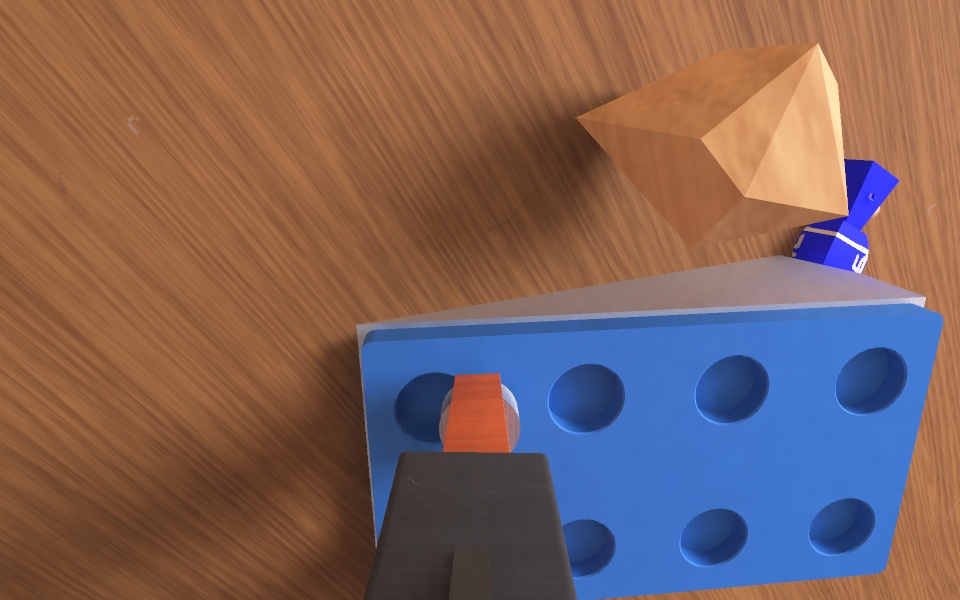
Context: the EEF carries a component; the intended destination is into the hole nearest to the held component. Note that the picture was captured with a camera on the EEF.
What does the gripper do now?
Tilt the component's back end 5° right and 2° away from the camera, pivoting on its tip. Move the component 1.07 cm left and 0.16 cm towards the camera. Then guide it straight in.
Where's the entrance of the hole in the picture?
(434, 409)
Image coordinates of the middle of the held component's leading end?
(479, 411)
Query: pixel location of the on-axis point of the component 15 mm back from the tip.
(479, 442)
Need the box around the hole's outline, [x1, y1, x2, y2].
[395, 373, 472, 443]
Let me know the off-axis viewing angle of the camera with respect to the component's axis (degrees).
27°
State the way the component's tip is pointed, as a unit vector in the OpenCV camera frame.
[0.00, -0.27, 0.96]
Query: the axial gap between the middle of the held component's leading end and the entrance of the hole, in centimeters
0.10 cm
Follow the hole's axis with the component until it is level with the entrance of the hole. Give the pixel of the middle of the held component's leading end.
(479, 409)
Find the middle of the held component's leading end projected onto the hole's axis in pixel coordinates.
(434, 411)
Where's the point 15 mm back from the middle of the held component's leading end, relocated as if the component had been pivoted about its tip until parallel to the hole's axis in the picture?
(486, 444)
